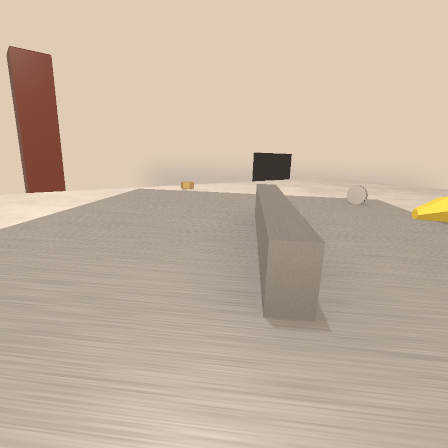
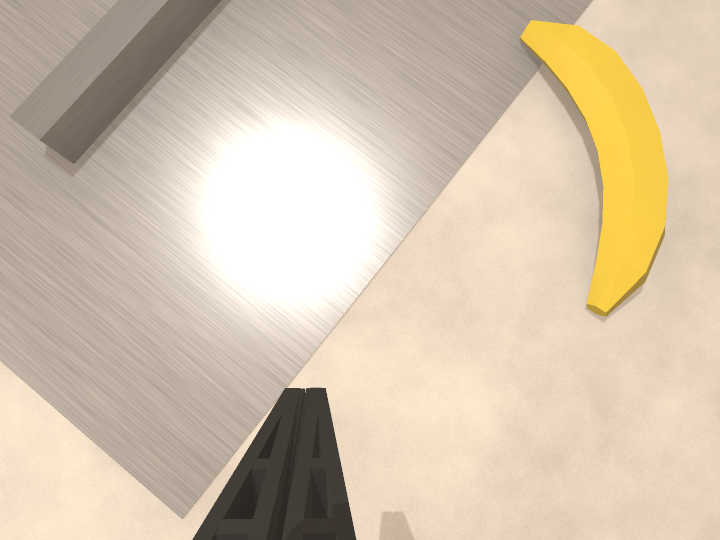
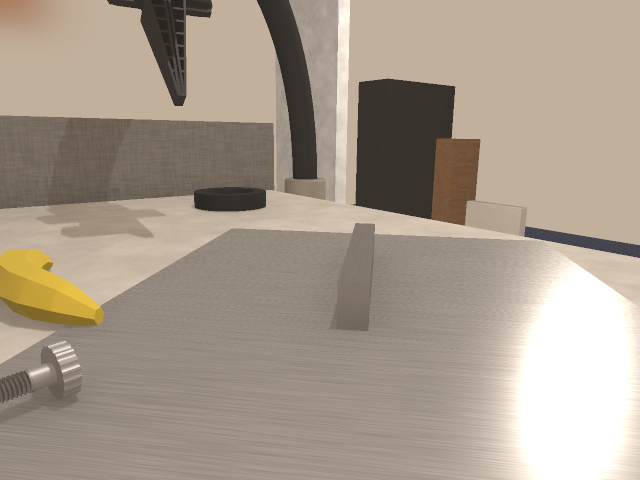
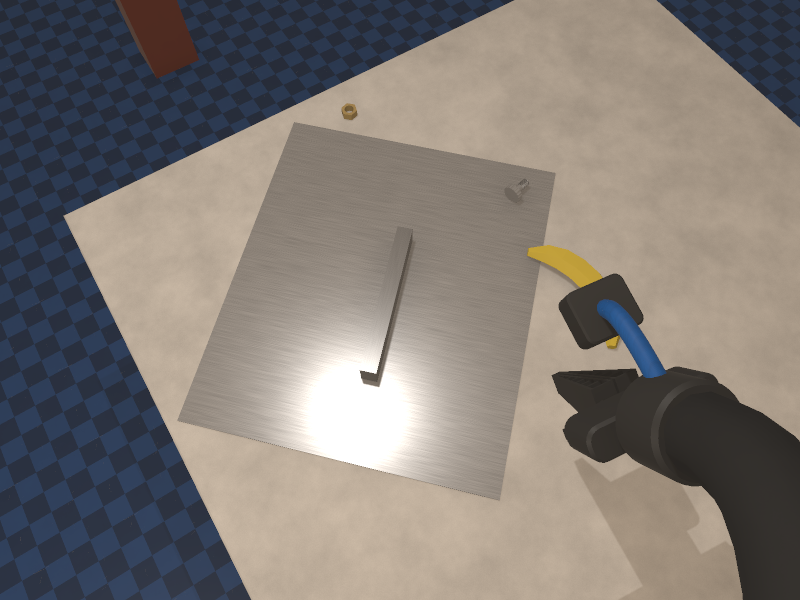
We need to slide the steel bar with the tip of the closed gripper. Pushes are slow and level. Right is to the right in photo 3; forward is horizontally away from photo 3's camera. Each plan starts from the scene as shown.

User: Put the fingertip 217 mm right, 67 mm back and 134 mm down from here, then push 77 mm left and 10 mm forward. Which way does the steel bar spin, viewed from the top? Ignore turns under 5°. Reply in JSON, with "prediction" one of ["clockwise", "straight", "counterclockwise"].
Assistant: {"prediction": "counterclockwise"}

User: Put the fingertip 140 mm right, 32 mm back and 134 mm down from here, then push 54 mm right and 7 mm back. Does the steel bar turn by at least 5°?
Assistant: Yes

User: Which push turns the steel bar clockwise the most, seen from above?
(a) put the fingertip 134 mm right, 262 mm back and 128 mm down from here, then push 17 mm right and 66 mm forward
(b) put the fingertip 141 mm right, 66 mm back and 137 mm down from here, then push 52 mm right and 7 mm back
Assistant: (b)

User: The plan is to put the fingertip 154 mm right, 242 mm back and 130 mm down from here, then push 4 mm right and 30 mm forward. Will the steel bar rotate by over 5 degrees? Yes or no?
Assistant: No

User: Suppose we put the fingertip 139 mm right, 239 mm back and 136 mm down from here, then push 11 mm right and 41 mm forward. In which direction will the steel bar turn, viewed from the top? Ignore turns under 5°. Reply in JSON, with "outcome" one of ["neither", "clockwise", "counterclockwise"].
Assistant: {"outcome": "neither"}

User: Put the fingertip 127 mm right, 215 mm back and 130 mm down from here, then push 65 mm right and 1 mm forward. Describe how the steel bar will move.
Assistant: It slides, and turns counterclockwise by about 20° (seen from above).

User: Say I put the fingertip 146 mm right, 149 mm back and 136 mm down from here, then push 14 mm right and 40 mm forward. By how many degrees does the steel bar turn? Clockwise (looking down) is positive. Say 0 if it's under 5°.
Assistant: 0

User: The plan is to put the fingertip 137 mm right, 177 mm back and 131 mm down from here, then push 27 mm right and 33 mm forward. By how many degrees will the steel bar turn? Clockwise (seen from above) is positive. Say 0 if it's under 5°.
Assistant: -10

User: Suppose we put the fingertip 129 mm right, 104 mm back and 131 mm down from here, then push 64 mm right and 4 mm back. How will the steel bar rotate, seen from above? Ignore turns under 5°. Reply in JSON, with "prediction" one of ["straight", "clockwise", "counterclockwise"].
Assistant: {"prediction": "clockwise"}
